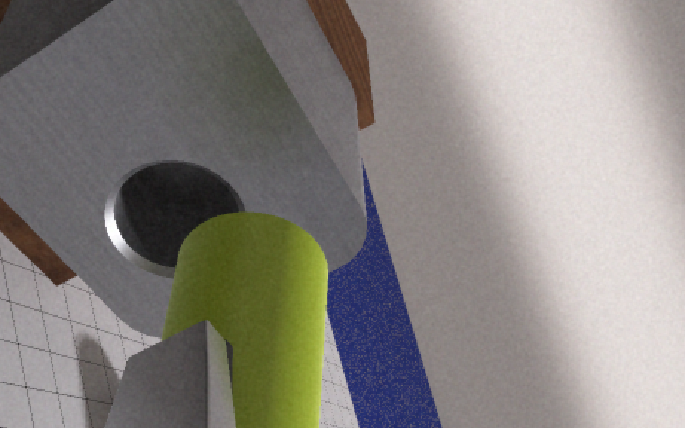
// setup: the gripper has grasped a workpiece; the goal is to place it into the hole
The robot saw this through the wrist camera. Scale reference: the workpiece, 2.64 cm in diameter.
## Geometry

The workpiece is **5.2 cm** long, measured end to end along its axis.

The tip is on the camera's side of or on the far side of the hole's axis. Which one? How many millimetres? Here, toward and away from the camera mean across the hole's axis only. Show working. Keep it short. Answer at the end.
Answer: Tip at (252, 271), hole at (176, 223)
Gap along the axis ≈ 30.7 mm
Pushed straight in, it lands at (257, 169)
Its miss has a component of 63.0 px towards the camera
Scale that way ≈ 4.16 px/mm
Offset = 63.0 / 4.16 = 15.1 mm
Answer: 15.1 mm to the camera's side
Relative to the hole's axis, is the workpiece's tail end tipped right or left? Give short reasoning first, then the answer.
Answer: Tip at (252, 271)
30 mm back along its center line: (234, 409)
If it were straight, that would be at (246, 400)
The difference has a component of 10.4 px left
At about 6.5 px/mm, that's 10.4 / 6.5 = 1.6 mm
Its tail end leans asin(1.6 / 30) = 3° that way, so its tip points right
Answer: Left
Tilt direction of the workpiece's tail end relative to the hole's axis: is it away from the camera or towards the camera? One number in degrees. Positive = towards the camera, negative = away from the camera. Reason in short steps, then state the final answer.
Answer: If it were straight, the workpiece would be seen about 40° from end-on
It's seen about 45° from end-on
Its tail end leans 45 - 40 = 5° away from the camera, so its tip points towards the camera
Answer: -5
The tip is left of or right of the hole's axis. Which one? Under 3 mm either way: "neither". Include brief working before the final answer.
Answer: Tip at (252, 271), hole at (176, 223)
Gap along the axis ≈ 30.7 mm
Pushed straight in, it lands at (257, 169)
Its miss has a component of 75.1 px right
Scale that way ≈ 4.92 px/mm
Offset = 75.1 / 4.92 = 15.3 mm
Answer: Right
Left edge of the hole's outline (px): (112, 216)
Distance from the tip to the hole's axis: 21.5 mm
